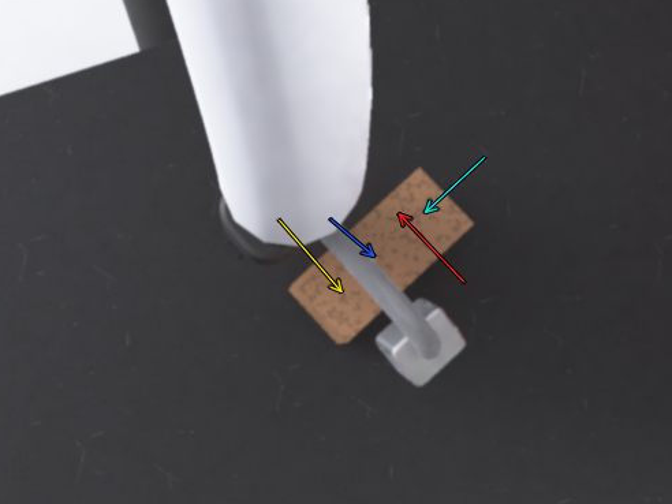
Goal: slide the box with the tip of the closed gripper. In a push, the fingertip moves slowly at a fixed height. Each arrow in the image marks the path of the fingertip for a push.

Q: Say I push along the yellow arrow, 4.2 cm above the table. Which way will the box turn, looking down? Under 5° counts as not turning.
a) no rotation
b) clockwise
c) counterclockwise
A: c
